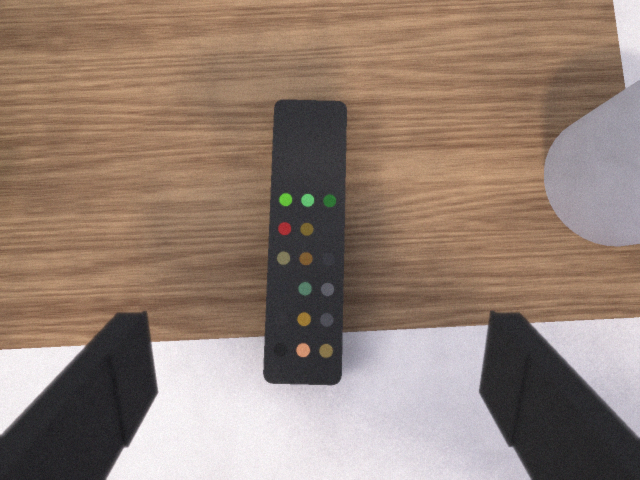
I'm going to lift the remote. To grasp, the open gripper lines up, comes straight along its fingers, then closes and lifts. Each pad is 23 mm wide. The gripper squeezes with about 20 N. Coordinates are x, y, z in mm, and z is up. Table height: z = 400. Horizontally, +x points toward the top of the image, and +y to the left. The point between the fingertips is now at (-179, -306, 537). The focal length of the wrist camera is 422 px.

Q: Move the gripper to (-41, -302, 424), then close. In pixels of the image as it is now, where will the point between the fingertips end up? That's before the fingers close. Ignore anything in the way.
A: (310, 65)

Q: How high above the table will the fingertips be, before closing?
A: 24 mm

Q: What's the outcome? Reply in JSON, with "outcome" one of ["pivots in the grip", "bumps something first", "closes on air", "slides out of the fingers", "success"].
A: {"outcome": "closes on air"}

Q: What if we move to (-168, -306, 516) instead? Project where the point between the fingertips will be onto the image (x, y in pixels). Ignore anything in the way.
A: (318, 304)

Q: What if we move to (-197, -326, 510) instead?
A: (384, 400)

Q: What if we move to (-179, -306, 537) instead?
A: (318, 352)

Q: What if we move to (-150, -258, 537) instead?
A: (127, 237)

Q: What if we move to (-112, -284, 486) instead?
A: (261, 155)

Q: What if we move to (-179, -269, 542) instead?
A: (157, 356)

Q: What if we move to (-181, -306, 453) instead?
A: (318, 330)

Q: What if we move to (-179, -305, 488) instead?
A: (315, 332)
